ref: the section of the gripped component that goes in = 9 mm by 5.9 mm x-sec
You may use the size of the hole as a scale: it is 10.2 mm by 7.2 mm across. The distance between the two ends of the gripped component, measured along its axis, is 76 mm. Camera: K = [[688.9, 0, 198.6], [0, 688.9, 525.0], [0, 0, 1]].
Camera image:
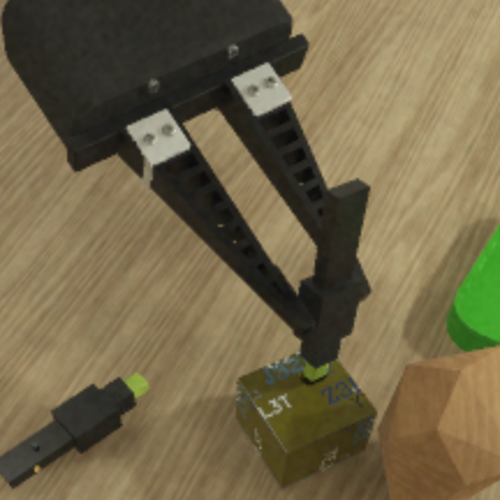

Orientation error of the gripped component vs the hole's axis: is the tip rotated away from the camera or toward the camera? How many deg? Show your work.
If it were straight, the gripped component would be seen about 39° from end-on
It's seen about 50° from end-on
Its back end leans 50 - 39 = 11° away from the camera, so its tip points toward the camera
Answer: 11° toward
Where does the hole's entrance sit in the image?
[313, 375]
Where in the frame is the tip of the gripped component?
[315, 373]
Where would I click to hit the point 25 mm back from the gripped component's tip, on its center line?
[324, 322]
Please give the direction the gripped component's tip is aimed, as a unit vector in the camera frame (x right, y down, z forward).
[0.00, 0.60, 0.80]
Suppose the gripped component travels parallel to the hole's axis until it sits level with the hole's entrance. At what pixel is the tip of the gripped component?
[314, 378]
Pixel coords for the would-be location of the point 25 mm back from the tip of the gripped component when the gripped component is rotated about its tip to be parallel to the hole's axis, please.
[323, 330]
